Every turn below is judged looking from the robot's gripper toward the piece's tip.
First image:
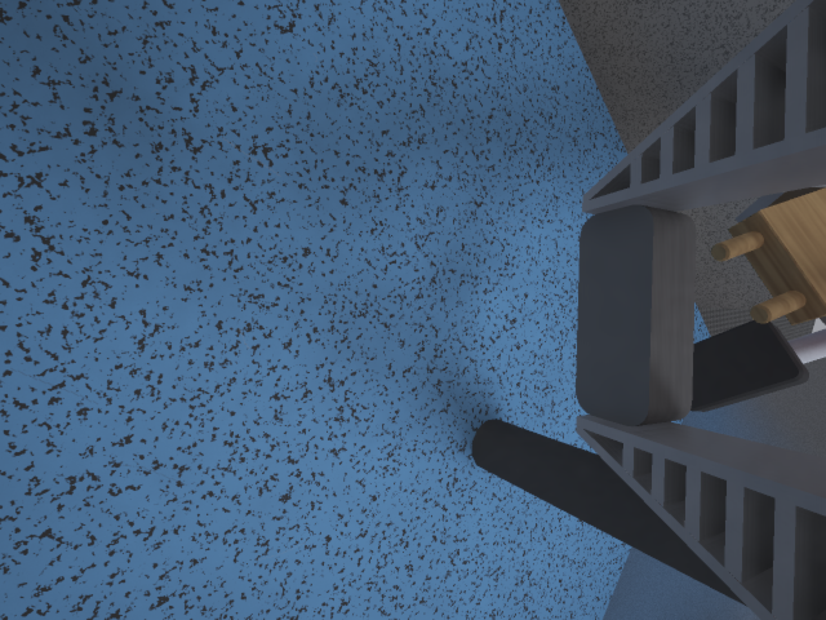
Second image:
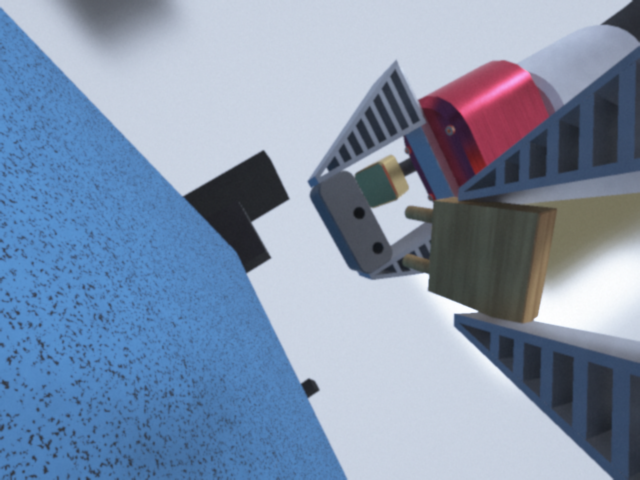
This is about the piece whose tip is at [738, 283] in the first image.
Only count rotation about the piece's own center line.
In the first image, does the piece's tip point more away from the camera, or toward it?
Toward
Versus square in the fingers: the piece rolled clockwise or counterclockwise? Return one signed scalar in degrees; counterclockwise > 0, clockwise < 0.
14
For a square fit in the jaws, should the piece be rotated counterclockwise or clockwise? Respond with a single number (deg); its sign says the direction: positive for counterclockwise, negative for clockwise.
-14
